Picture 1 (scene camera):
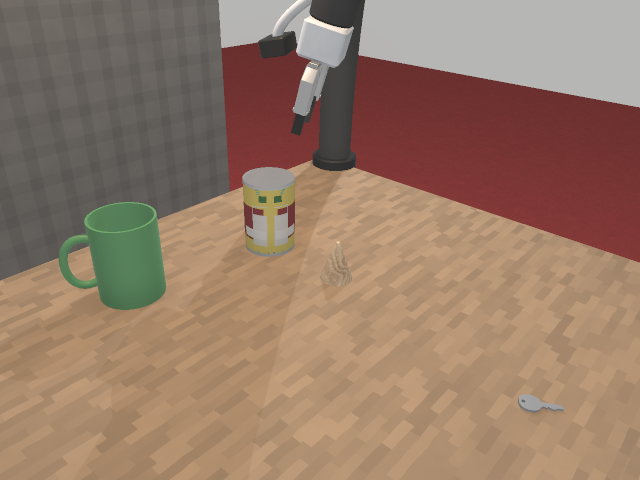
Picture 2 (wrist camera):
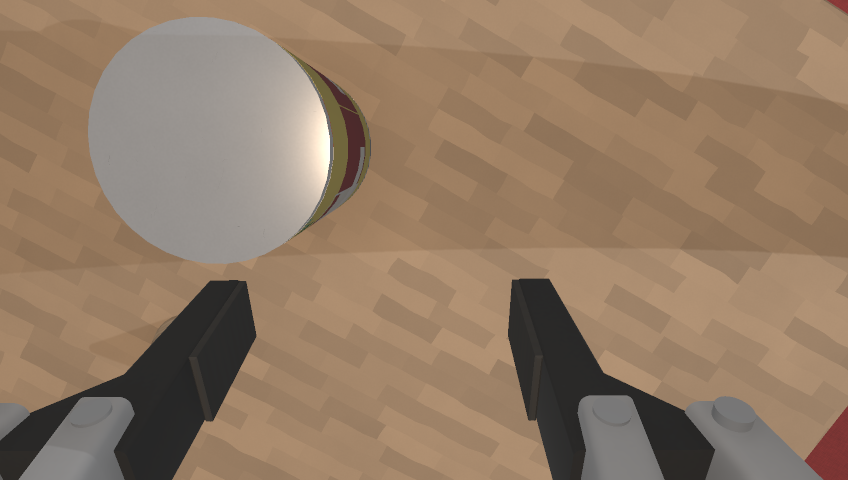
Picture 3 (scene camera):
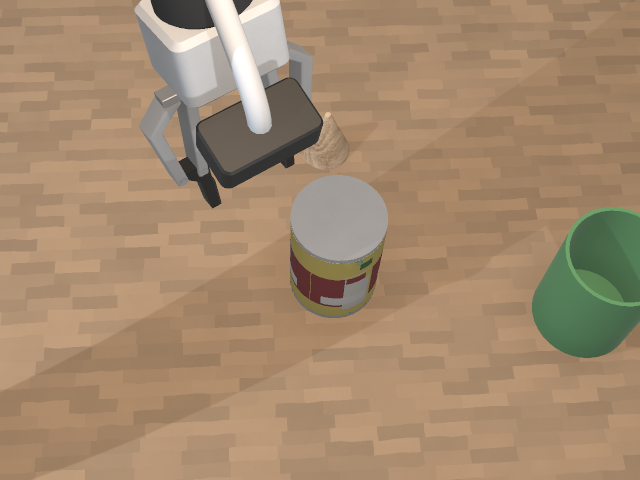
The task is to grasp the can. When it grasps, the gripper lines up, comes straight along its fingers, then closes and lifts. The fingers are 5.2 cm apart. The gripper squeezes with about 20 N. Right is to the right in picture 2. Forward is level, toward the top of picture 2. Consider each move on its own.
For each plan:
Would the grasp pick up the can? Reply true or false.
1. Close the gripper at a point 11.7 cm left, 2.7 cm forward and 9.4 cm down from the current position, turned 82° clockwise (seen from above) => false
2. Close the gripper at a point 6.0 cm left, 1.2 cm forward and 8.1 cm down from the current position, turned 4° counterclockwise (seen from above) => false
